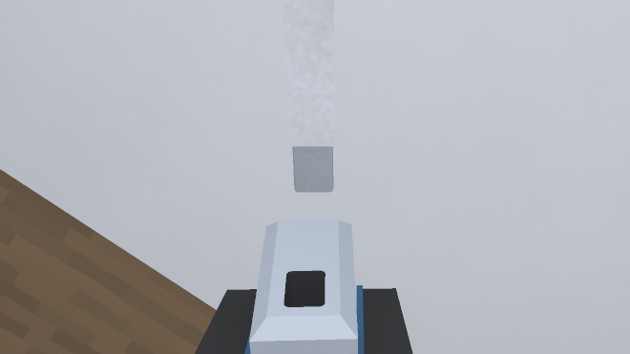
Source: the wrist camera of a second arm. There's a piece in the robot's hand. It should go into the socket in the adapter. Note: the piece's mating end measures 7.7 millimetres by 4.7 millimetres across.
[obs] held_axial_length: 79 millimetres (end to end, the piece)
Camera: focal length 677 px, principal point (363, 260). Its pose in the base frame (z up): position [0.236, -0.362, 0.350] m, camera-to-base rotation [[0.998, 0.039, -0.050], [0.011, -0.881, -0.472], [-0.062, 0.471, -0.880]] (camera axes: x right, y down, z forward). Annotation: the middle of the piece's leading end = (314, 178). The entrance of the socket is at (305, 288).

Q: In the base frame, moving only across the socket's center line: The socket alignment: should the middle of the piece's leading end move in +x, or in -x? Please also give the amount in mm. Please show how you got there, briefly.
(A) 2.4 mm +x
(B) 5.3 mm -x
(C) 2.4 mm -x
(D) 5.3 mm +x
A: Move right ≈ -1.9 mm, along [0.99, 0.01, -0.15]
Move away from the camera ≈ 3.5 mm, along [-0.15, 0.10, -0.98]
x: -1.9 × 0.99 + 3.5 × -0.15 = -2.4 mm
So: C
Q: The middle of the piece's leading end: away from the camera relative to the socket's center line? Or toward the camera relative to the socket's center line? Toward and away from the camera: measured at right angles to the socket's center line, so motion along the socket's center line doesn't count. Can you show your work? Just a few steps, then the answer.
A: Tip at (314, 178), socket at (305, 288)
Gap along the axis ≈ 19.2 mm
Pushed straight in, it lands at (319, 302)
Its miss has a component of 14.6 px toward the camera
Scale that way ≈ 4.2 px/mm
Offset = 14.6 / 4.2 = 3.5 mm
So: Toward
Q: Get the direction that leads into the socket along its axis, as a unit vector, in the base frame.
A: [0.00, -1.00, -0.10]
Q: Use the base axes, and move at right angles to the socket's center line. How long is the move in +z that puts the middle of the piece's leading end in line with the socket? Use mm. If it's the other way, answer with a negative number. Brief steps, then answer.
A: Move right ≈ -1.9 mm, along [0.99, 0.01, -0.15]
Move away from the camera ≈ 3.5 mm, along [-0.15, 0.10, -0.98]
z: -1.9 × -0.15 + 3.5 × -0.98 = -3.1 mm
So: -3.1
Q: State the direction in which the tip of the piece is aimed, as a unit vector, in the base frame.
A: [-0.01, -1.00, -0.08]
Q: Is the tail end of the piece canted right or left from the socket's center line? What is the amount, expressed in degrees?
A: Right, 1 degree
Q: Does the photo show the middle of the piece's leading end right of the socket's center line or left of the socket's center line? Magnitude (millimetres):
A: Right, 1.9 mm
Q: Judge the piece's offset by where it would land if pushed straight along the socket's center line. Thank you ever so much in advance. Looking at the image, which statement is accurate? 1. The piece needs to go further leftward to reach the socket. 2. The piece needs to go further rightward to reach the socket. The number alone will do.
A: 1
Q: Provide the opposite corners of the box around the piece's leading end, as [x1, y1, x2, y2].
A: [294, 165, 333, 193]
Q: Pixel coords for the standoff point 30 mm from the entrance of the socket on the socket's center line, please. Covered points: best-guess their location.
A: (294, 85)
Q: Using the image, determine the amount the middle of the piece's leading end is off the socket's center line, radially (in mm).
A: 4.0 mm
